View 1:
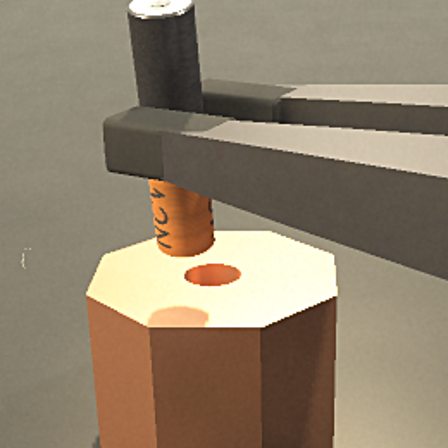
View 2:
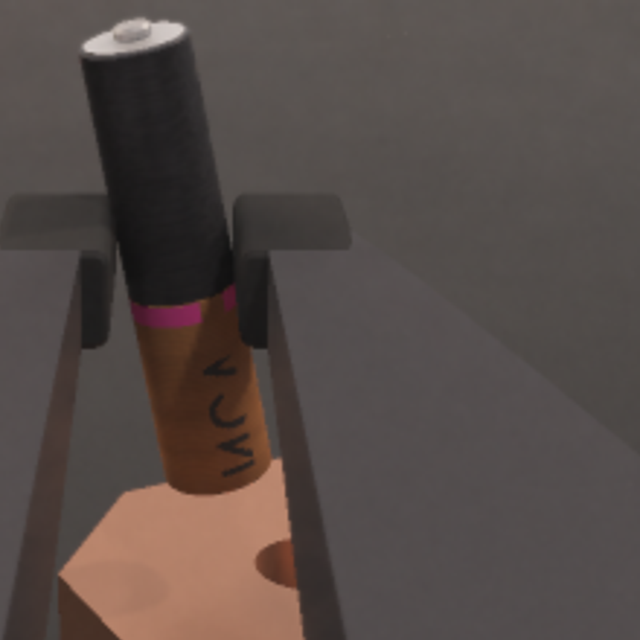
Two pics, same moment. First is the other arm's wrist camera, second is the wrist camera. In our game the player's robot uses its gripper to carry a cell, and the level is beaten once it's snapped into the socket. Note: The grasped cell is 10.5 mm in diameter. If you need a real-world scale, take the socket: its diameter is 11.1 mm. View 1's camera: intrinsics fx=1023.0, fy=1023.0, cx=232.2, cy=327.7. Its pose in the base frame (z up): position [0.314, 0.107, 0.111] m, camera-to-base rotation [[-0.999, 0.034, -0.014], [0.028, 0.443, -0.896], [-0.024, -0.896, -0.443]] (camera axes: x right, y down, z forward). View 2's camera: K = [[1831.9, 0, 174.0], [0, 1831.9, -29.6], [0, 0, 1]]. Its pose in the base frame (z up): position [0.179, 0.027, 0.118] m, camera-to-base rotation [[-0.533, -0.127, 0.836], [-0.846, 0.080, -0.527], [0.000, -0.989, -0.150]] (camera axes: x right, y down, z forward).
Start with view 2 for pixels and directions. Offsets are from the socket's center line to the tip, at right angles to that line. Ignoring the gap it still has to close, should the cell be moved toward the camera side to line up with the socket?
No
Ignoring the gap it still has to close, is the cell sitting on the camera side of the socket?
Yes
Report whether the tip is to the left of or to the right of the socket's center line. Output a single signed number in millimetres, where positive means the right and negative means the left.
-9
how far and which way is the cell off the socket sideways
9 mm left
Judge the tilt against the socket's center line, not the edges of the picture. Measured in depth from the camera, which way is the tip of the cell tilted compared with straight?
Away from the camera
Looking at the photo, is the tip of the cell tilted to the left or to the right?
To the right.
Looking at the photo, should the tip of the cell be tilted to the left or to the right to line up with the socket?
To the left.
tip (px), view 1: (186, 243)
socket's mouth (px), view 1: (212, 274)
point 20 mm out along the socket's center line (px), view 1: (209, 174)
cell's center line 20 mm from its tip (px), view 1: (175, 143)
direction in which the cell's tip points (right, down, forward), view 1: [0.06, 0.79, 0.60]
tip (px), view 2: (219, 470)
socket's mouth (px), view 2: (311, 563)
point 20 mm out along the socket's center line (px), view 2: (313, 367)
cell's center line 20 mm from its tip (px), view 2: (181, 279)
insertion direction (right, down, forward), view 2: [0.00, 0.99, 0.15]
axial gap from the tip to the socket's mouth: 10 mm
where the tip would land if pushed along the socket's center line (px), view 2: (218, 565)
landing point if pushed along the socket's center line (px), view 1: (188, 292)
